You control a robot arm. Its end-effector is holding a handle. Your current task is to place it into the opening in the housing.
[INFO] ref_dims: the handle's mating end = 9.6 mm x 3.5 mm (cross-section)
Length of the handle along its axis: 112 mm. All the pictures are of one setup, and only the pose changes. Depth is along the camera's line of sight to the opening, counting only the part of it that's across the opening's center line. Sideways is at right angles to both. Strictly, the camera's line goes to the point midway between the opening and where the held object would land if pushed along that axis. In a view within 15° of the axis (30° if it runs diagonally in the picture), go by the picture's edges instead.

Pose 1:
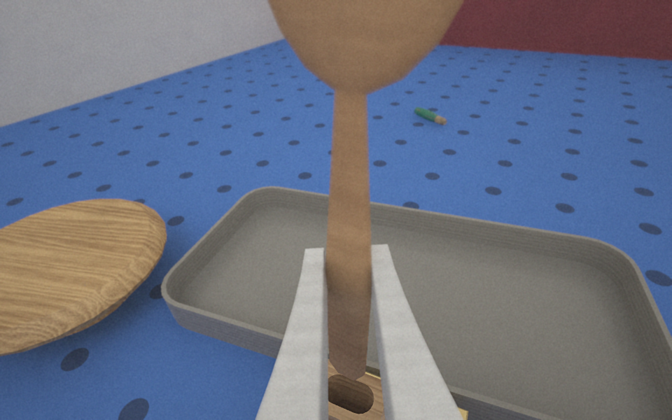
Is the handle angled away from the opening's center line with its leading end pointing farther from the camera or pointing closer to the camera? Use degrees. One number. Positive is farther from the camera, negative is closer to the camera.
0
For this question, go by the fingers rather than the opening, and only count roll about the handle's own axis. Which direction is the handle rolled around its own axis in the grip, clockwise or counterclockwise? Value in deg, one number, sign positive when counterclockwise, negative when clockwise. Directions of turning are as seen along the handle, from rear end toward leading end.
-29
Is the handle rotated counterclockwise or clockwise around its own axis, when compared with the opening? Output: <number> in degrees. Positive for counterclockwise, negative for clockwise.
-5
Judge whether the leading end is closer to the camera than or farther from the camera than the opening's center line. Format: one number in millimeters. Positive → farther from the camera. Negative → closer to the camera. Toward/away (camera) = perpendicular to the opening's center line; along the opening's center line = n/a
-0.1
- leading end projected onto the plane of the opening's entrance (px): (348, 393)

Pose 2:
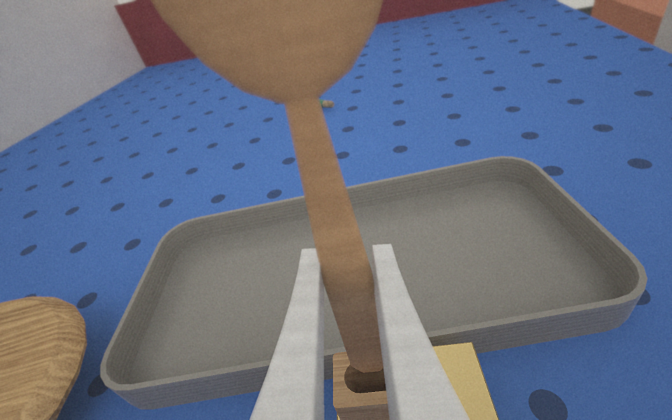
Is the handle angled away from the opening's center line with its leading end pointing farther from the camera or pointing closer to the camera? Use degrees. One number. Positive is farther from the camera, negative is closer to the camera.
0
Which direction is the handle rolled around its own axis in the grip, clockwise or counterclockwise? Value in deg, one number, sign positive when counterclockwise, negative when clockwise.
0
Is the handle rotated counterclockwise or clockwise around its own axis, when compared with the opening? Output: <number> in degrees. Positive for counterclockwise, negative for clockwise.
0
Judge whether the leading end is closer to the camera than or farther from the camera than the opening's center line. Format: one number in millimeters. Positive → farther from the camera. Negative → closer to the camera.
1.8
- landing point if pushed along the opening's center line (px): (371, 368)

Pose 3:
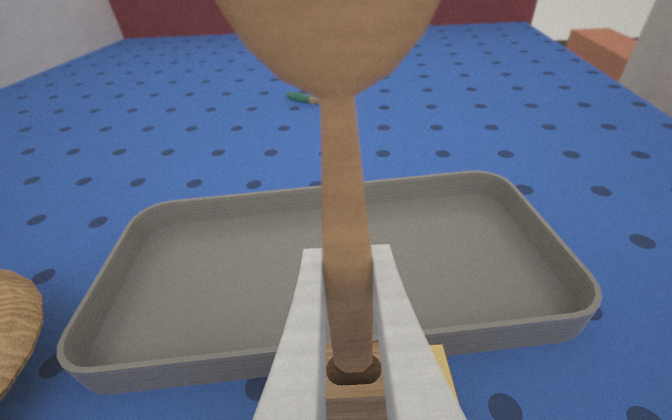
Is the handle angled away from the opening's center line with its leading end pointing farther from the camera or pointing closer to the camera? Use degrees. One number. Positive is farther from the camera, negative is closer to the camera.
0
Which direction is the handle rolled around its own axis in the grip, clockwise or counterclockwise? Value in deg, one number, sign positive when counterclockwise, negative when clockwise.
0
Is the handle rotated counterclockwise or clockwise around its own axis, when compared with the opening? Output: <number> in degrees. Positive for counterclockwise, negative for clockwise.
0
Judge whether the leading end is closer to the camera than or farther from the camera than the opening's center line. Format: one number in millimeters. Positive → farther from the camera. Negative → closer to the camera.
0.0
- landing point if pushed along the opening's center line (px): (353, 368)

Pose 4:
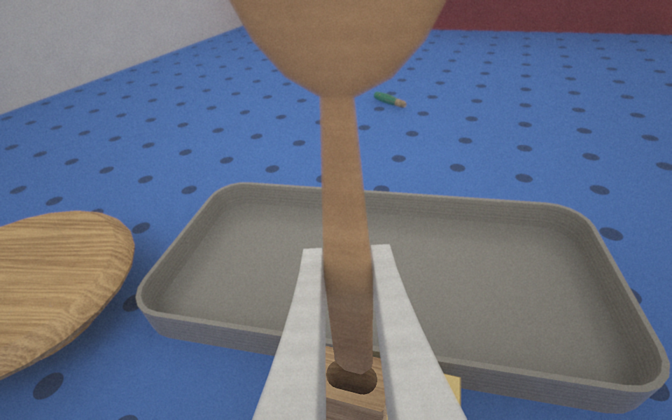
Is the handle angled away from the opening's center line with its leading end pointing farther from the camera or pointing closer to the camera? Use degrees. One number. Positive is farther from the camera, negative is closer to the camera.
0
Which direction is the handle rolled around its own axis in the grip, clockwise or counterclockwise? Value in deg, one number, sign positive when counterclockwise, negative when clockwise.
-17
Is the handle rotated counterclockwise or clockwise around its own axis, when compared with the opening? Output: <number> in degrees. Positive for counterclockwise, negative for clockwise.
0
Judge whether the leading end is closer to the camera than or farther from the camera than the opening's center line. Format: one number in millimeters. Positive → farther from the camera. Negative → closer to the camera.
-2.0
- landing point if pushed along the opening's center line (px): (354, 383)

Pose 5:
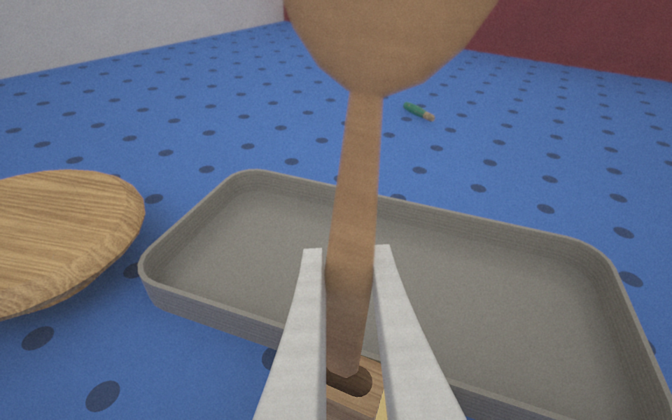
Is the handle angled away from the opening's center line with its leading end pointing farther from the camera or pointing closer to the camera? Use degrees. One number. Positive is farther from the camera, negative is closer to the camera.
0
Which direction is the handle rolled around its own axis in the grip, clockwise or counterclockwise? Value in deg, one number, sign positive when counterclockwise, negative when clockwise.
-23
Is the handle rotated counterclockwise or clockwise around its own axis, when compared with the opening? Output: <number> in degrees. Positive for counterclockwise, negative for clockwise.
0
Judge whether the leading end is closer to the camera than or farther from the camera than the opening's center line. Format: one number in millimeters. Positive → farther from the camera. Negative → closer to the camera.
-0.7
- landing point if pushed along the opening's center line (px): (338, 377)

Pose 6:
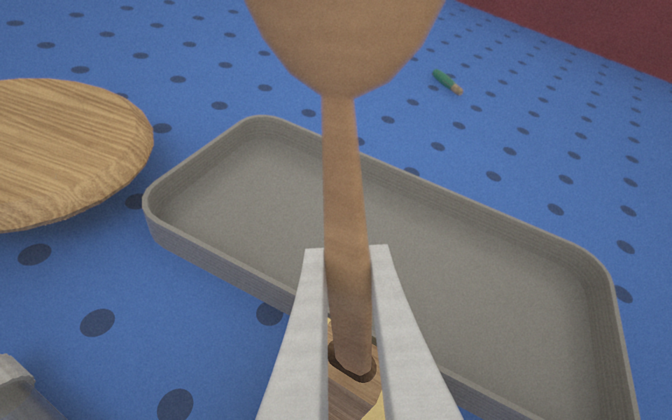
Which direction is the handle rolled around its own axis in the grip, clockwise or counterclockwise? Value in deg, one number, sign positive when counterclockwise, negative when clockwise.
-29
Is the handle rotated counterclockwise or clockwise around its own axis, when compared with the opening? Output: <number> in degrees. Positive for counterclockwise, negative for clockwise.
0
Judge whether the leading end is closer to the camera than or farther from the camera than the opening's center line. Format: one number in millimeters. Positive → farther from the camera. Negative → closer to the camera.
-1.9
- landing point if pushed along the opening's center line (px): (352, 369)

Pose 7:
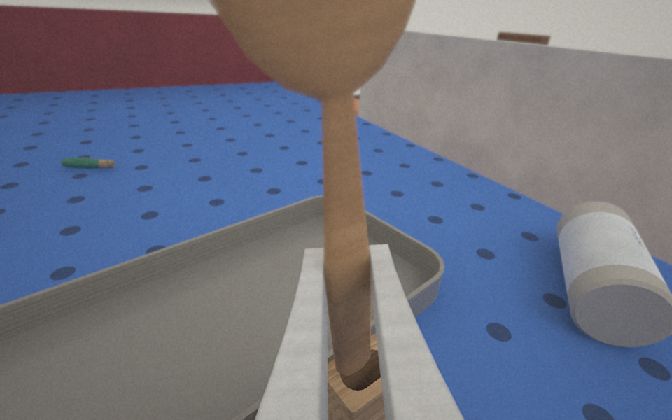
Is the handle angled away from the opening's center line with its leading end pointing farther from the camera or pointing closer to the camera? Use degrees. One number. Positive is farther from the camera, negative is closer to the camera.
10
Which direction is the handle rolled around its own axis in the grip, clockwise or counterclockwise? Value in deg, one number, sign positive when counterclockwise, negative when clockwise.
27
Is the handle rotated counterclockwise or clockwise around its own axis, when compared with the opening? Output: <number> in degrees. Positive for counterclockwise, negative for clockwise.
-9
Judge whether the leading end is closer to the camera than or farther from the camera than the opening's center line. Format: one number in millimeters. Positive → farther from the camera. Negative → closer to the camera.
-1.0
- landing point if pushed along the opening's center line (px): (353, 369)

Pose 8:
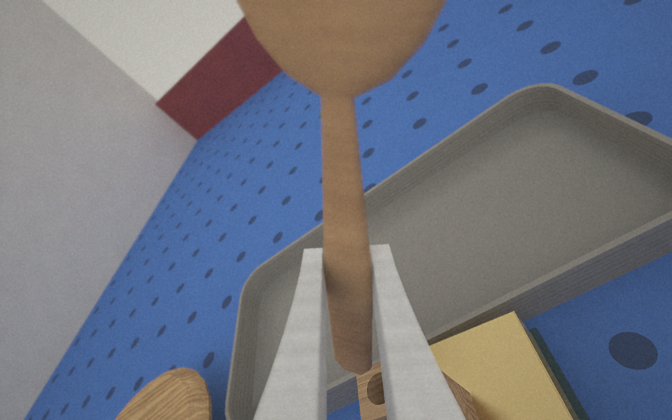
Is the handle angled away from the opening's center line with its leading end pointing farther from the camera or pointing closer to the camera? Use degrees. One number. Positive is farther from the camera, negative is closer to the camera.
26
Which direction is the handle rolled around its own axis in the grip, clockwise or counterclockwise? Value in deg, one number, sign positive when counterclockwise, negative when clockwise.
-22
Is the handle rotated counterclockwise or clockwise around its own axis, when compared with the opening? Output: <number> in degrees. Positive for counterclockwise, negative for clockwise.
-24
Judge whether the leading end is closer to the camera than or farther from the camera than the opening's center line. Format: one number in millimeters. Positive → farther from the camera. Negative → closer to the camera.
2.2
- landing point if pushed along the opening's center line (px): (380, 384)
